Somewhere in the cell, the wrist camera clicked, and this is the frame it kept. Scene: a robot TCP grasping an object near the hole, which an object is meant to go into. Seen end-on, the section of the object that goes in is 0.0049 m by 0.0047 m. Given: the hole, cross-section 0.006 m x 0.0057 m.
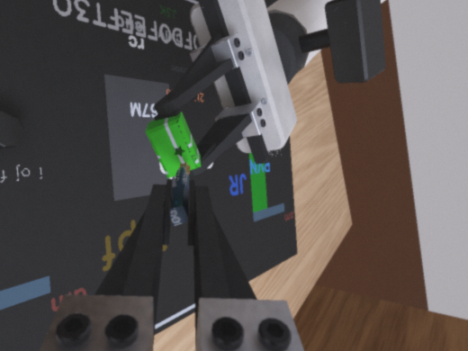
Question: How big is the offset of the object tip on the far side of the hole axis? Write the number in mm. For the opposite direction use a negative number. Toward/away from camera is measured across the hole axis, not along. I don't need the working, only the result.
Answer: 5.9
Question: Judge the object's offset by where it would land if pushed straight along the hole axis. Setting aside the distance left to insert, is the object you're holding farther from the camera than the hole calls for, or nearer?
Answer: Farther
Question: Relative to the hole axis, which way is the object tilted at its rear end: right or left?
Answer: left
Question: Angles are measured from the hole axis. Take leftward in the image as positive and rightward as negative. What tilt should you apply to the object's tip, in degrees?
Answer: 2.6°
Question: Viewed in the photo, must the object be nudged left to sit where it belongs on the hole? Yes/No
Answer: Yes
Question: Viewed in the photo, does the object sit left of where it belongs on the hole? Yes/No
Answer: No
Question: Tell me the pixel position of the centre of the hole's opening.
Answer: x=179, y=151
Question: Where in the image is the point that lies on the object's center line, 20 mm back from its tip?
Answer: x=182, y=186
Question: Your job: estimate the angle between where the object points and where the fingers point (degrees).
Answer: 3.0
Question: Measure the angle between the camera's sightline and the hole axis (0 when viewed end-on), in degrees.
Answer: 21.9
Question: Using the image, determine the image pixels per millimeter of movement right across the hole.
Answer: 2.1
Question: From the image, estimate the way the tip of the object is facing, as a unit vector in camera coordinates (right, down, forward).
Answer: [0.04, -0.43, 0.90]
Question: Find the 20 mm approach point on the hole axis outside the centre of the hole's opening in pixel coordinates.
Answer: x=177, y=169
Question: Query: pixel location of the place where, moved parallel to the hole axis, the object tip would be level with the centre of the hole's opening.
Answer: x=185, y=163
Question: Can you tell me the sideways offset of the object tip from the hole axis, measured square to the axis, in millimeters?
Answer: 6.6
